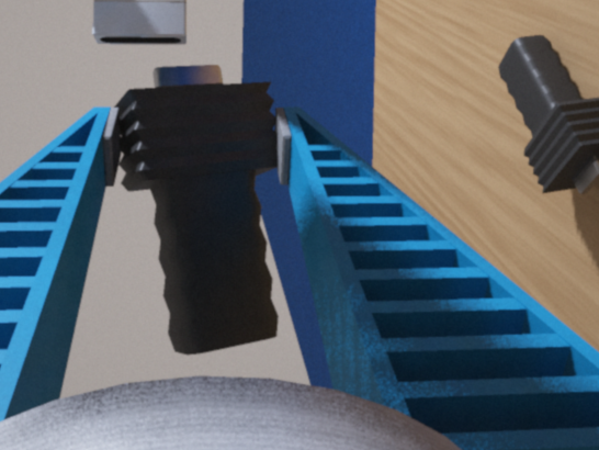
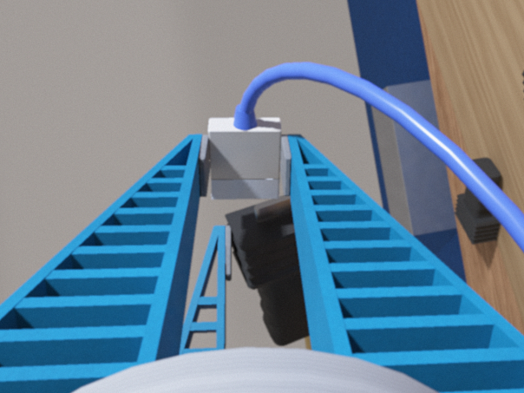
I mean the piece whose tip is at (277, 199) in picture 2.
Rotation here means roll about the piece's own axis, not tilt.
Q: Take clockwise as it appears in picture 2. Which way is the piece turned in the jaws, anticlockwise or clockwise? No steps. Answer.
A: Anticlockwise

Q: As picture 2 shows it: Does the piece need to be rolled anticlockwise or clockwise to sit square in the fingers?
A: Clockwise

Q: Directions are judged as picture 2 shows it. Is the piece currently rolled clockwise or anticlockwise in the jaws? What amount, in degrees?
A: 18° anticlockwise
